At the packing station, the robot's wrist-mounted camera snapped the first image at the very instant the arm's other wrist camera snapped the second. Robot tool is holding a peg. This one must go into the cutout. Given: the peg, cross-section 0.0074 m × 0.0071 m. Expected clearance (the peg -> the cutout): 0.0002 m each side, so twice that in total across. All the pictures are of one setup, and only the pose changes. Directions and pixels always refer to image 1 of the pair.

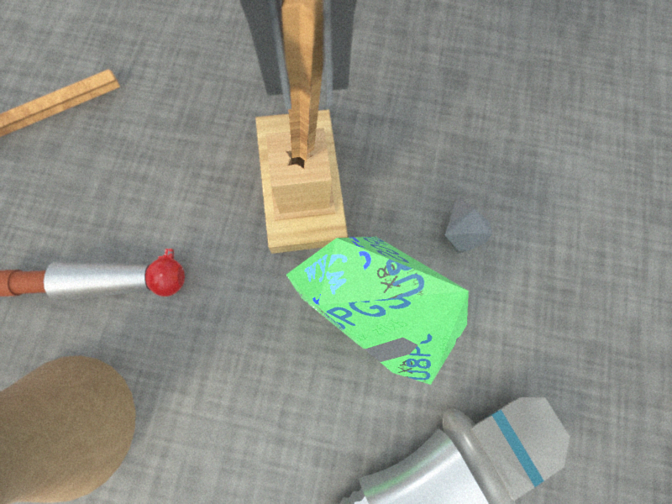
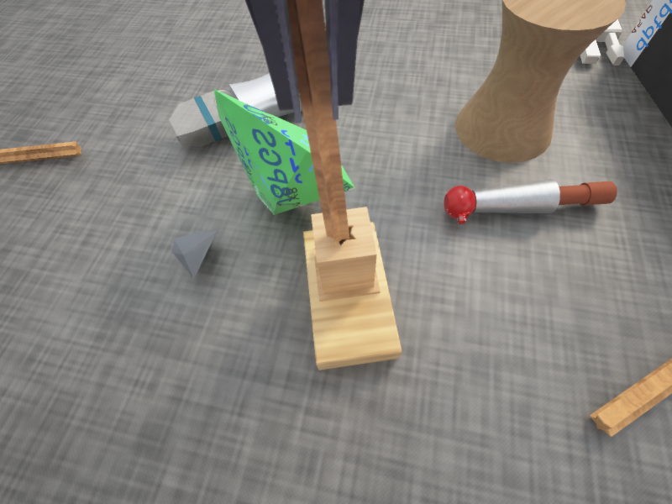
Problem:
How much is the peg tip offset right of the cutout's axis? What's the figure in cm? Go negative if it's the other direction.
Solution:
0.13
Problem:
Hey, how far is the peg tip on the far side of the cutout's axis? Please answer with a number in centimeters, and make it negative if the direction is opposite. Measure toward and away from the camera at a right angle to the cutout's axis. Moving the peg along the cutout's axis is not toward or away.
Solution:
0.13
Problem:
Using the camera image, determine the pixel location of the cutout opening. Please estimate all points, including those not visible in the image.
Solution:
(298, 156)
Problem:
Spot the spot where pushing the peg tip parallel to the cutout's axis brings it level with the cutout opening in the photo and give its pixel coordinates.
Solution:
(301, 152)

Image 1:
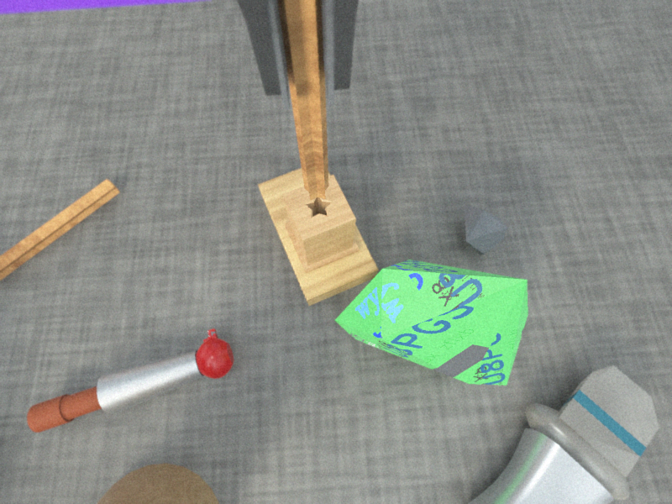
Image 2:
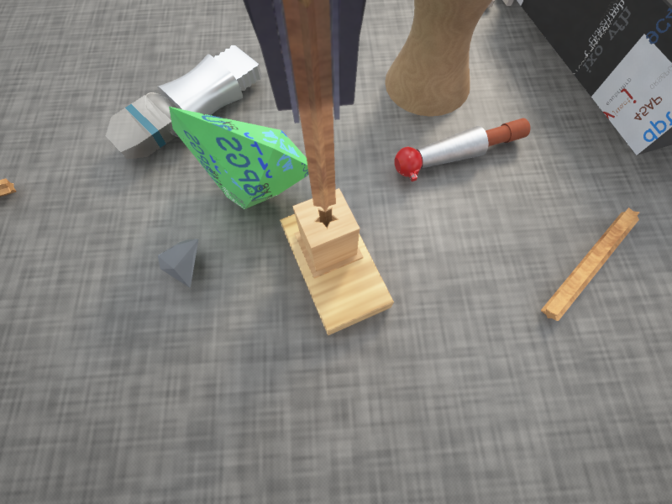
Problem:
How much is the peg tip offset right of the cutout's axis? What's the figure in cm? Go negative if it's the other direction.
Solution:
-0.01
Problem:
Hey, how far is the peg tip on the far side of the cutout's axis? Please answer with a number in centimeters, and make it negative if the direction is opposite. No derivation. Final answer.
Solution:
-0.02
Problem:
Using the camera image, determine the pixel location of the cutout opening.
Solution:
(318, 206)
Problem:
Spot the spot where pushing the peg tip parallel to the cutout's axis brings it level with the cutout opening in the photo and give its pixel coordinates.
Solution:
(318, 206)

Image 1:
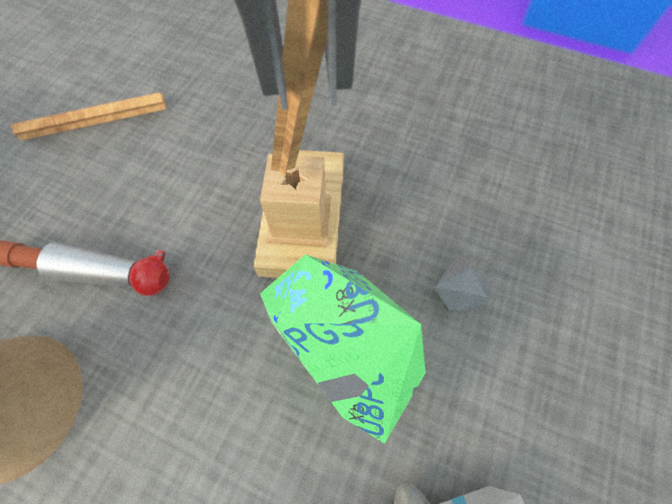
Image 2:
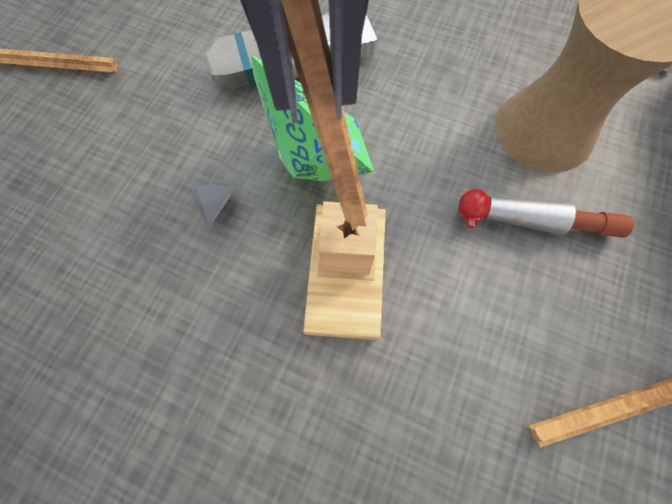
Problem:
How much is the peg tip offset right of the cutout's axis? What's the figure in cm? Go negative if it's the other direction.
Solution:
-0.26
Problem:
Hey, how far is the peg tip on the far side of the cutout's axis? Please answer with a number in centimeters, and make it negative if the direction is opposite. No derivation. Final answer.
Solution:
0.09
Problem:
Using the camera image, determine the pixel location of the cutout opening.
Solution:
(293, 178)
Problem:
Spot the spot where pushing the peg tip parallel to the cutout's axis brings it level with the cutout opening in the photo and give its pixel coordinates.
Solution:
(284, 177)

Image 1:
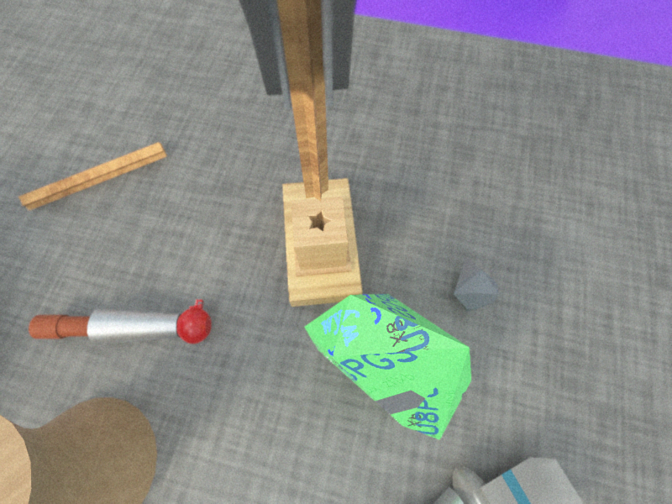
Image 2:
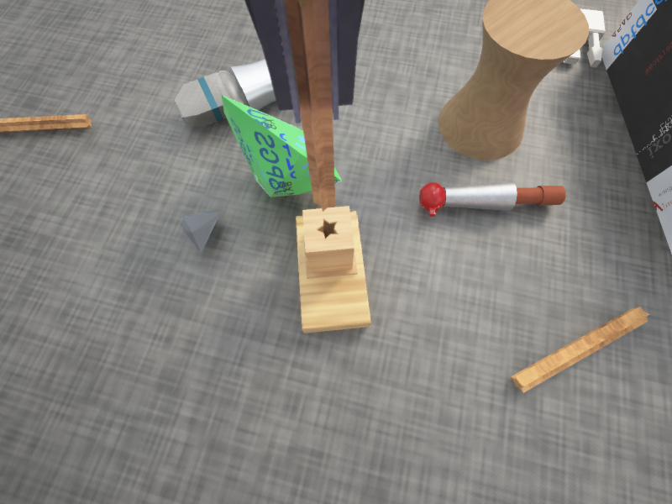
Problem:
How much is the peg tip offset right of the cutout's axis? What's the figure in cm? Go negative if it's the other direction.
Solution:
0.00
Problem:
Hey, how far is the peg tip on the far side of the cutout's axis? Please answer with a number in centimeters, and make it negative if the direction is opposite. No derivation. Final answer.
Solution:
0.00
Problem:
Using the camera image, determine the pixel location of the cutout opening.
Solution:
(318, 221)
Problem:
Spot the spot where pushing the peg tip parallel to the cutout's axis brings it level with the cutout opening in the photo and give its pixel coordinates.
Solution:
(318, 221)

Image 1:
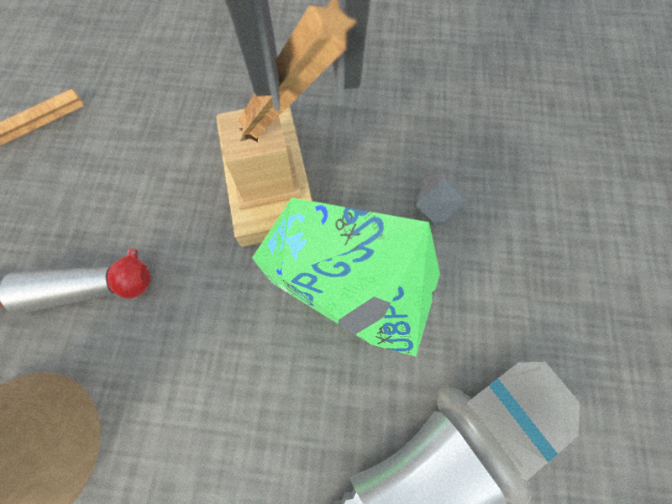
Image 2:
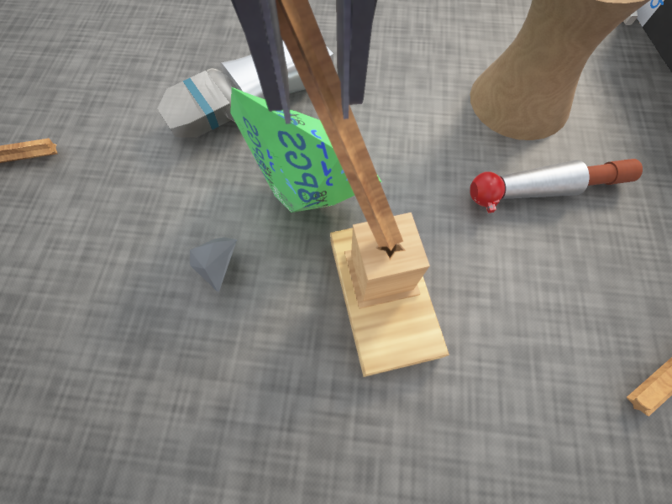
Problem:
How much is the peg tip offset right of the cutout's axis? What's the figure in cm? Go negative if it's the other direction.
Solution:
0.00
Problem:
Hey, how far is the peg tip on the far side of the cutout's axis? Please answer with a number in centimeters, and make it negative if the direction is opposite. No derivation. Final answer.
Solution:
0.00
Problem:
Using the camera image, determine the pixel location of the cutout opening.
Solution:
(251, 131)
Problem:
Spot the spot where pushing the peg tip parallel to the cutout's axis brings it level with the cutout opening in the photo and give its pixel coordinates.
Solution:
(251, 131)

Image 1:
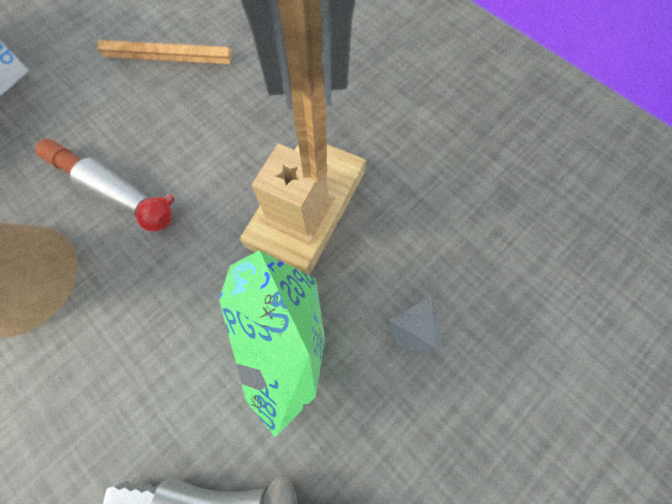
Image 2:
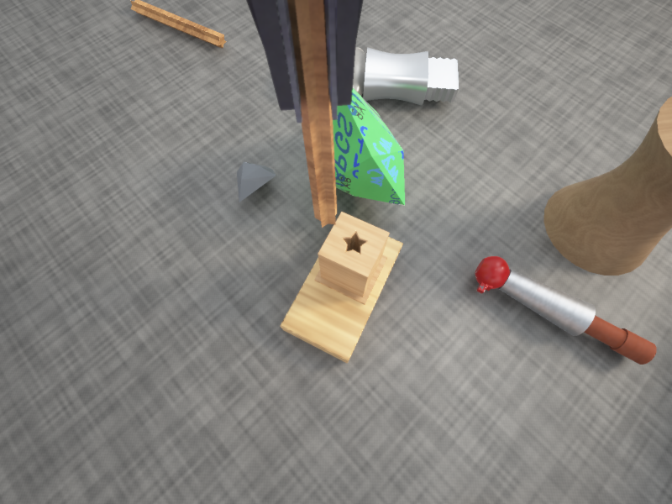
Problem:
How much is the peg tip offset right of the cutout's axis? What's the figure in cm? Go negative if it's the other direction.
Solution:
0.82
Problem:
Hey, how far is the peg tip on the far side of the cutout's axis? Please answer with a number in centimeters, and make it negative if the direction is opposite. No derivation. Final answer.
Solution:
-0.64
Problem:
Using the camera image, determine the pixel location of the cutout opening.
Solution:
(288, 174)
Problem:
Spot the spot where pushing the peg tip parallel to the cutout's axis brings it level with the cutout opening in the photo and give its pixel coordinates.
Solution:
(316, 186)
